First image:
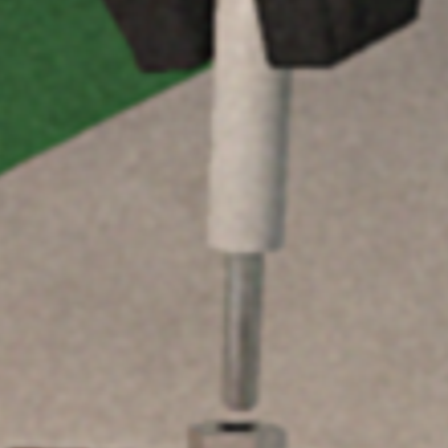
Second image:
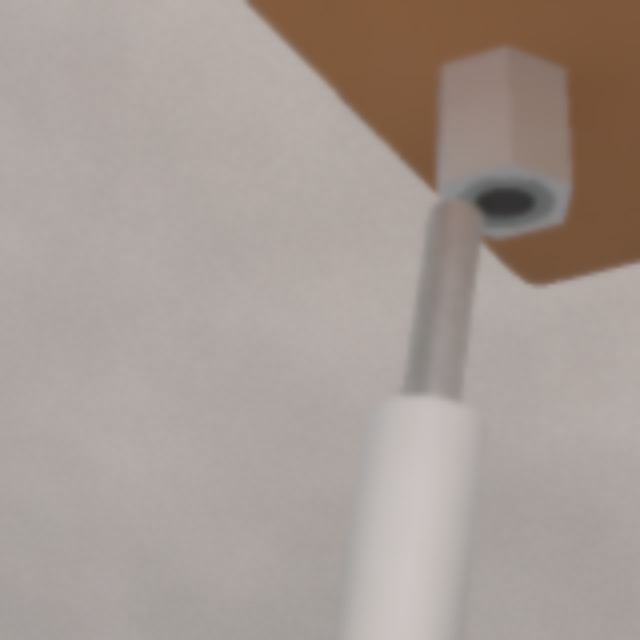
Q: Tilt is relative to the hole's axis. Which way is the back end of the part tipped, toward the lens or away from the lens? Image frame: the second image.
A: Toward the lens
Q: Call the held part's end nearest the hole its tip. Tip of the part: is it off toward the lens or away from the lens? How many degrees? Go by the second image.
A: Away from the lens, 6.8°
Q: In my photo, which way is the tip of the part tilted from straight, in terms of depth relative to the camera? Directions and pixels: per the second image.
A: Away from the camera
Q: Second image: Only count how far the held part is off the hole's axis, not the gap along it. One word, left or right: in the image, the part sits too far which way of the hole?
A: left
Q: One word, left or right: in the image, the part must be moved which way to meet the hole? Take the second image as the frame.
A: right
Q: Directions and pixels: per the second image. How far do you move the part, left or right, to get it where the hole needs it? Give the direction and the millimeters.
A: 3.6 mm right
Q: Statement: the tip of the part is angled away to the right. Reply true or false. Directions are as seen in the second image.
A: true
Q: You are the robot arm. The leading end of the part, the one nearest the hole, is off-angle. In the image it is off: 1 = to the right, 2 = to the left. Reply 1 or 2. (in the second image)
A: 1
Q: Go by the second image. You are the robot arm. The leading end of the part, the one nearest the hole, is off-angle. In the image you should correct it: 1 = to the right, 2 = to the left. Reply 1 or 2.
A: 2
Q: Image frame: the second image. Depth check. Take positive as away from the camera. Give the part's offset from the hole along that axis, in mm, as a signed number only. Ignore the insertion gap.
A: -4.8
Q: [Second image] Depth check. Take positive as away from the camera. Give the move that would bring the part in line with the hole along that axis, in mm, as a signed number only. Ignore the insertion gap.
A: +4.8
